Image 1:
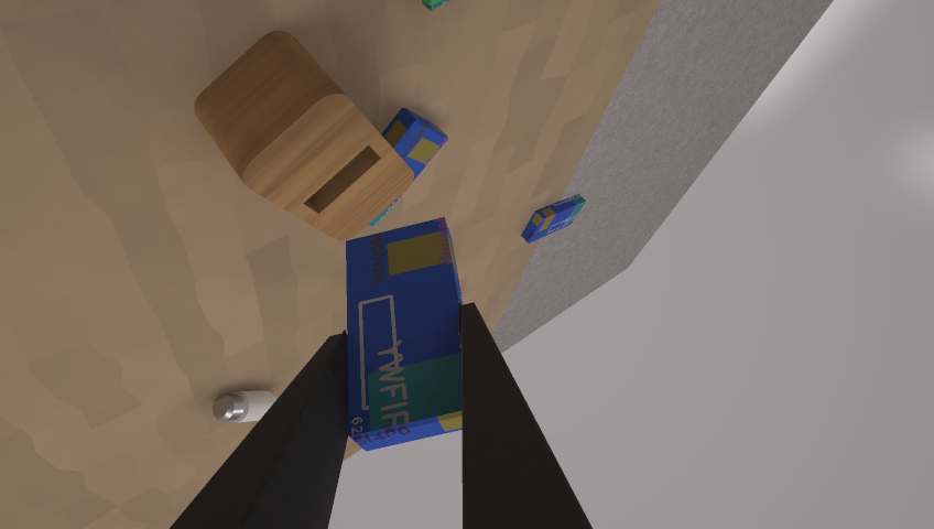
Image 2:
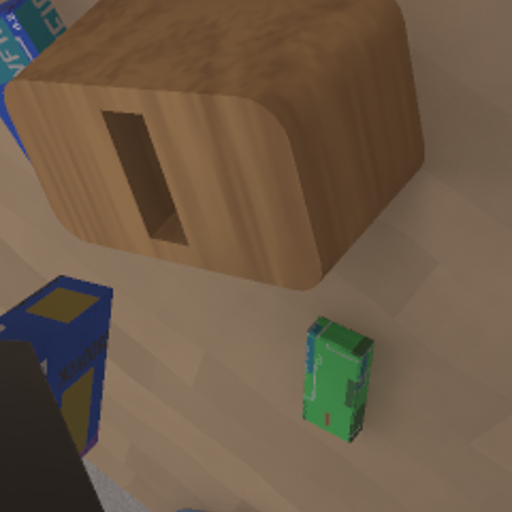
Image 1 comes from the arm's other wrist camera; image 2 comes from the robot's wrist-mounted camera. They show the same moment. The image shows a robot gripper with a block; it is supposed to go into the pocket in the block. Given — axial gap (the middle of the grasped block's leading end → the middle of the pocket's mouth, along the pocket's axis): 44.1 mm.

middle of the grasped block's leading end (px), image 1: (399, 237)
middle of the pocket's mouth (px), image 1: (343, 180)
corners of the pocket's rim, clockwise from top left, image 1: (303, 203), (368, 144), (381, 158), (319, 213)
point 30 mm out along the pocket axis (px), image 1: (386, 234)
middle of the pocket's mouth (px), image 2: (146, 180)
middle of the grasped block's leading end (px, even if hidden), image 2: (81, 359)
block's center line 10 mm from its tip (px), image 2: (56, 380)
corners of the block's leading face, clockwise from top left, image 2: (67, 279), (110, 290), (95, 434), (56, 421)
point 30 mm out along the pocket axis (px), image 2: (53, 272)
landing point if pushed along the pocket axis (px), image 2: (222, 211)
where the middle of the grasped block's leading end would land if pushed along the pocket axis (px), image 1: (328, 150)
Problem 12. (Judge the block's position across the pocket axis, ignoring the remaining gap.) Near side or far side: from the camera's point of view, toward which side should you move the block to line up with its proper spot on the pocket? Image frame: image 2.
Far side
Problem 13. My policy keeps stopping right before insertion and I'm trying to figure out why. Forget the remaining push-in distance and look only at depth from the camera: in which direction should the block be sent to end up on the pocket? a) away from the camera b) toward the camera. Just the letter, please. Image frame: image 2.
a
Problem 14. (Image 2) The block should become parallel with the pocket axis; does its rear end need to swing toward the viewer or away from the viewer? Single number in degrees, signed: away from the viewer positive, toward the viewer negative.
30
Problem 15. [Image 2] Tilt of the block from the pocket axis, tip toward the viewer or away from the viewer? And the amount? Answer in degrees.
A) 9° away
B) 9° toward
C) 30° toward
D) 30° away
D
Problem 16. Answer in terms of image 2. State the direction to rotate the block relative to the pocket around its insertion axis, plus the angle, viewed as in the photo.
counterclockwise, 13°
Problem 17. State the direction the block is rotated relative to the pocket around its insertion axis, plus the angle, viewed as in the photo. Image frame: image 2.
clockwise, 13°
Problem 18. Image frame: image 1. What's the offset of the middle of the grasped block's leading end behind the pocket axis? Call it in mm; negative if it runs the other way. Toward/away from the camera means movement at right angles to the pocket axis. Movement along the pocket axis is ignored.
-18.9
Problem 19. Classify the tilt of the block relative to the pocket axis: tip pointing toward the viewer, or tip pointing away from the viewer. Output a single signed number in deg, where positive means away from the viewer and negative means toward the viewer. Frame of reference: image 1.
18
